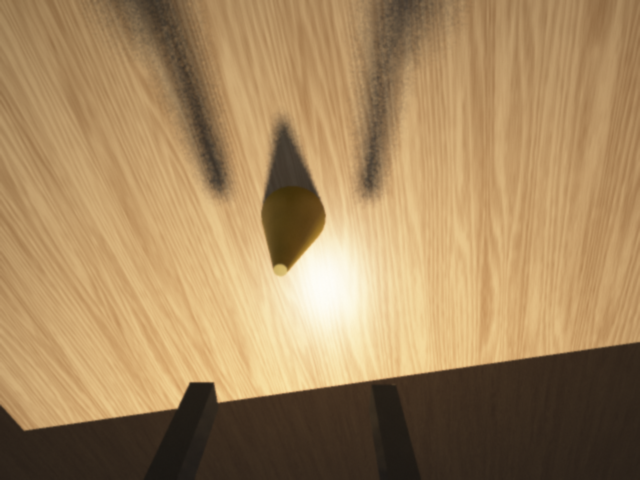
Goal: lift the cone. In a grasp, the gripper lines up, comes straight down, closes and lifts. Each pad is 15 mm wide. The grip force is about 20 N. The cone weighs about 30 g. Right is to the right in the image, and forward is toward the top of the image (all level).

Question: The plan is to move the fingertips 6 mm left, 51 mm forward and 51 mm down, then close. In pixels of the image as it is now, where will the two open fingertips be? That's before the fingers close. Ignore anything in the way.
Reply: [223, 233] and [349, 235]

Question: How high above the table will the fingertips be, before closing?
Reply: 38 mm

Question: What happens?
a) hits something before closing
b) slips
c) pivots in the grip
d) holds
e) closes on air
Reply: d

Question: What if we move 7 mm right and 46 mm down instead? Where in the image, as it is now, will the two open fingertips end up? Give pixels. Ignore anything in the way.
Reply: [255, 322] and [370, 323]

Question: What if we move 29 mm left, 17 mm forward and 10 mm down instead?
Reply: [152, 344] and [302, 346]

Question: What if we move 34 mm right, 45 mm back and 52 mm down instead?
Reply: [306, 372] and [407, 374]

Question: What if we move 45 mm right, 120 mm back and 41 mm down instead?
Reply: [322, 464] and [414, 466]
